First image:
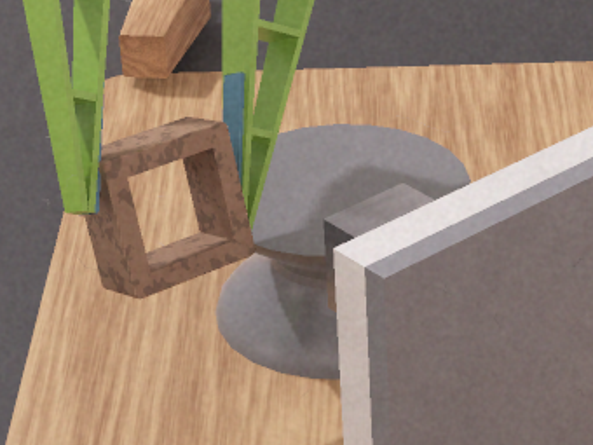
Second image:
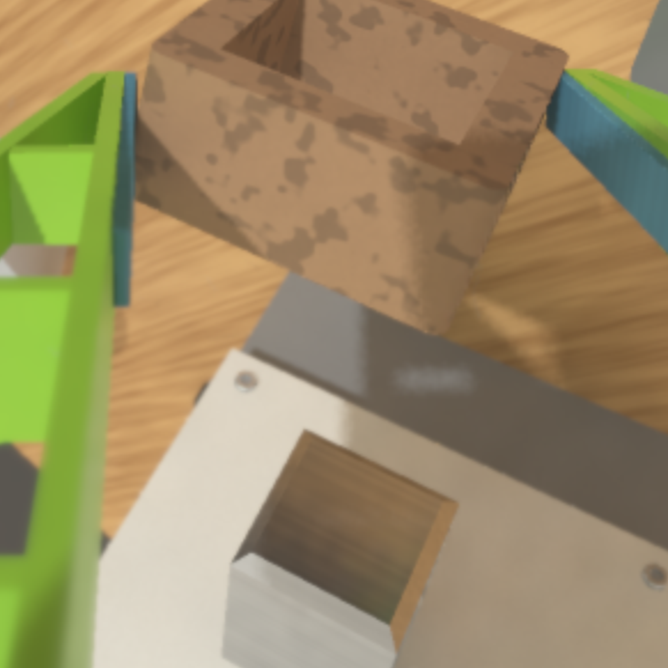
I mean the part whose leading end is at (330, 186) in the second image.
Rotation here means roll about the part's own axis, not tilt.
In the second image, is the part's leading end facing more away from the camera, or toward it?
Away
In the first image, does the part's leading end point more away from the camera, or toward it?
Toward
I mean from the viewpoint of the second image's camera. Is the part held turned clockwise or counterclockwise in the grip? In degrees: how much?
Clockwise, 27°
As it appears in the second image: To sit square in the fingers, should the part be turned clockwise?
No
